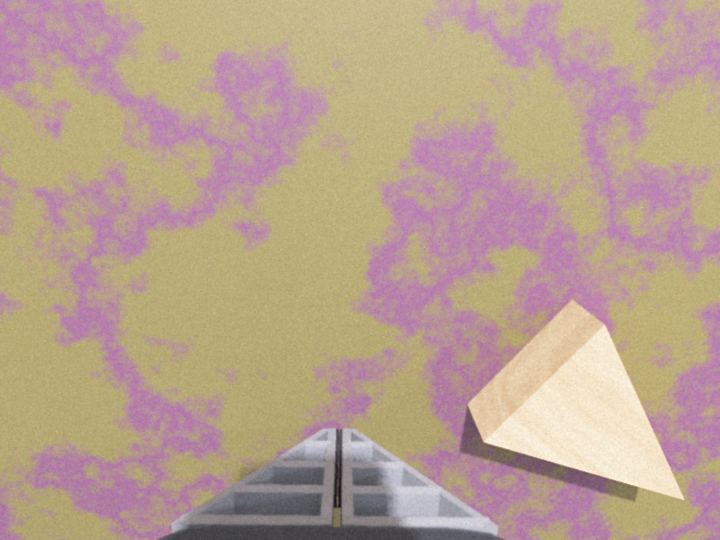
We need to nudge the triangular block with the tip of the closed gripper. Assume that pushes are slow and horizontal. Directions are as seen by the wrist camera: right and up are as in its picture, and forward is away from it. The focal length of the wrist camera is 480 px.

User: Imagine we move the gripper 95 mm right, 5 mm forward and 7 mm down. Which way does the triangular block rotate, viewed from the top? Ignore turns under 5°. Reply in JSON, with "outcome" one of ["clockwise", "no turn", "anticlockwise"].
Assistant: {"outcome": "anticlockwise"}

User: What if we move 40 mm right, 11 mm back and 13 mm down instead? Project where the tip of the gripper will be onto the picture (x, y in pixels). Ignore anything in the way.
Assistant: (477, 502)

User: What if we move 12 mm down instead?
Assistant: (339, 480)
